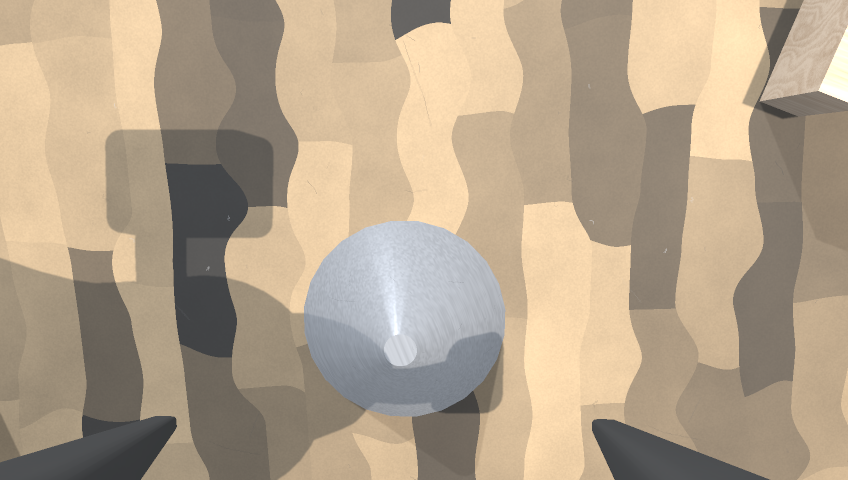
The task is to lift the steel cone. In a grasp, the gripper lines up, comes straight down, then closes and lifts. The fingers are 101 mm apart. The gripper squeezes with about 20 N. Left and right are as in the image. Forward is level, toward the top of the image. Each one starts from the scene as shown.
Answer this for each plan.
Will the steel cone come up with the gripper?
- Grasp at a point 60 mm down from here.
No
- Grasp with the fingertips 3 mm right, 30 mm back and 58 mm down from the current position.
No
